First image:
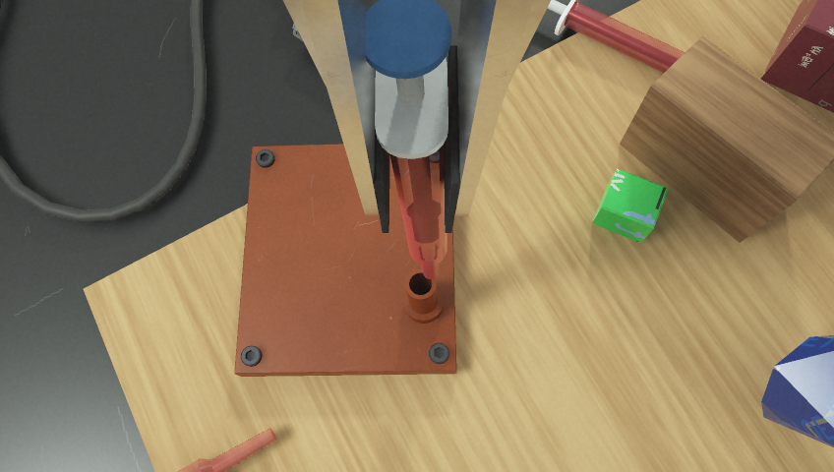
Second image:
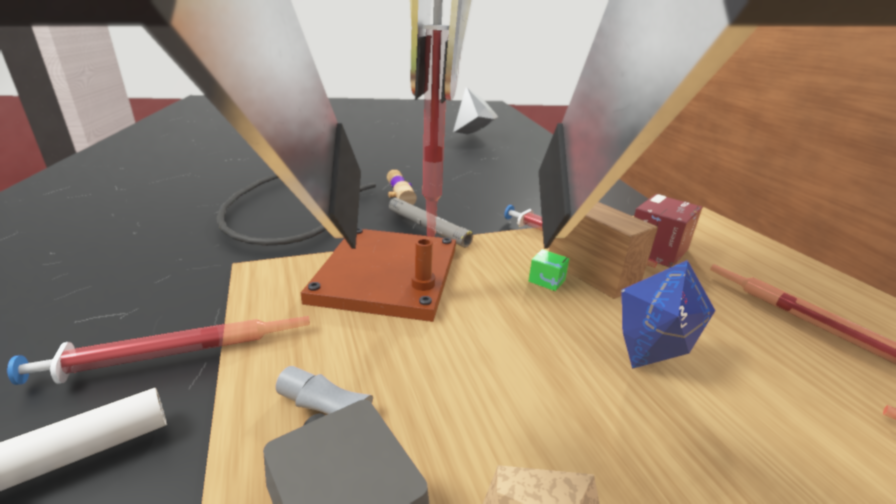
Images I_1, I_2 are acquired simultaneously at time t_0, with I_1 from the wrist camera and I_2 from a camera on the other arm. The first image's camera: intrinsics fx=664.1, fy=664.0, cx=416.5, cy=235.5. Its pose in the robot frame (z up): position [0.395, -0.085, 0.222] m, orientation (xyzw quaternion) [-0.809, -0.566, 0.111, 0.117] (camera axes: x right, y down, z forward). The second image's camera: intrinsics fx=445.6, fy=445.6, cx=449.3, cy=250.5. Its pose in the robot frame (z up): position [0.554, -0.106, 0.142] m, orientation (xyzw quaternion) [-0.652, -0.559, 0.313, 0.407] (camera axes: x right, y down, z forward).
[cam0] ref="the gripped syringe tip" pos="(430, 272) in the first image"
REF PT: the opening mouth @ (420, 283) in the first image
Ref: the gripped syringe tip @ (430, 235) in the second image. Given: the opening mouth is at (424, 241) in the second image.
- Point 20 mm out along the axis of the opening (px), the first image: (417, 265)
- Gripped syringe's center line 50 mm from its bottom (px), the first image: (424, 211)
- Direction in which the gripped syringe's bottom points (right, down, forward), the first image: [0.05, 0.31, 0.95]
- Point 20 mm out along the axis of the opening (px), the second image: (424, 206)
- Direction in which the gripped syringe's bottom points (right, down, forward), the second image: [-0.05, 0.88, 0.47]
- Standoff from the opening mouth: 2.9 mm
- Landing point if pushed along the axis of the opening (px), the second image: (430, 240)
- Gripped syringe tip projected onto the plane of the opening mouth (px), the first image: (430, 274)

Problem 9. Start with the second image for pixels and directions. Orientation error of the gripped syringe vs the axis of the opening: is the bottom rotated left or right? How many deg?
0.0 degrees

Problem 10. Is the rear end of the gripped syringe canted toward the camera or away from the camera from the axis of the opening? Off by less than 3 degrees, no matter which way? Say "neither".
neither

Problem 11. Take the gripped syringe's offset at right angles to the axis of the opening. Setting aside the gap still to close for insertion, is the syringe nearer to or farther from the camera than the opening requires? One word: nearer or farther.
farther

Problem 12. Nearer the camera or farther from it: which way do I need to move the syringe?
Nearer the camera.
